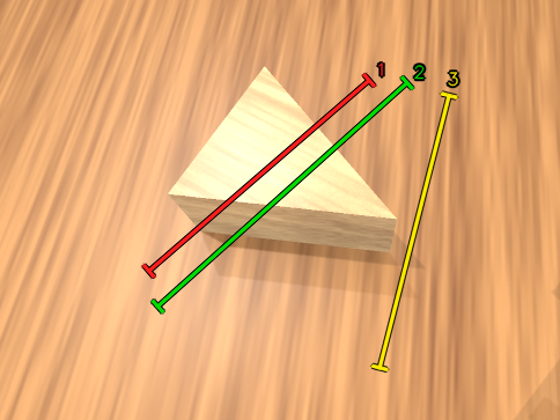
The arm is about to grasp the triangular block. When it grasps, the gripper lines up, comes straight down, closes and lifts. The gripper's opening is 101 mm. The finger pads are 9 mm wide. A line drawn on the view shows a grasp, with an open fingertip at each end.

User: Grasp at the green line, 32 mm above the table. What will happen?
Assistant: It's held firmly, and lifts cleanly.
